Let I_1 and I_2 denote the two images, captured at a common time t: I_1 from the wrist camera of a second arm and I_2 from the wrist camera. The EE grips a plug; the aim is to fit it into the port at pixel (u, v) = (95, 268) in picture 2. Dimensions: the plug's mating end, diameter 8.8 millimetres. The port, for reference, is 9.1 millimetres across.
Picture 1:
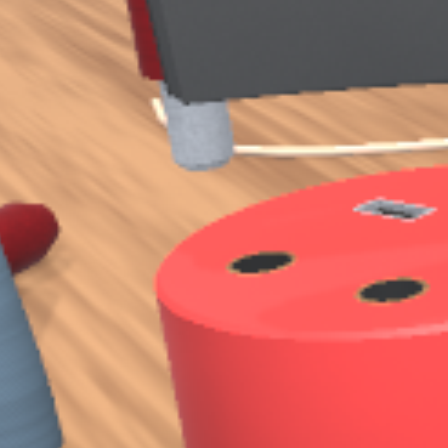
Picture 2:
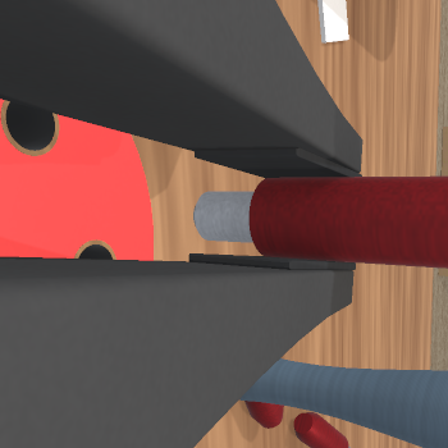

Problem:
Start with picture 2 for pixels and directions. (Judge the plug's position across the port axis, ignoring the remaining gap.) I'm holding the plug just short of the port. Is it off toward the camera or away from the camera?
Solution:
It's off away from the camera.

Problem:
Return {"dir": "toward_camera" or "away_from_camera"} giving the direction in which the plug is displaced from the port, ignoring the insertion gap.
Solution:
{"dir": "away_from_camera"}

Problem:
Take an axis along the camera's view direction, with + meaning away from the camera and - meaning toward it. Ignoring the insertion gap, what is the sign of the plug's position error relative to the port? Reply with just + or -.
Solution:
+

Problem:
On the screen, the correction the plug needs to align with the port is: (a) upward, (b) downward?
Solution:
(b) downward

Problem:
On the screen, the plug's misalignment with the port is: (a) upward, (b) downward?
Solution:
(a) upward

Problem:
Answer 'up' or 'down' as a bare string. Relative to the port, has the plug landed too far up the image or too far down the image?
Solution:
up
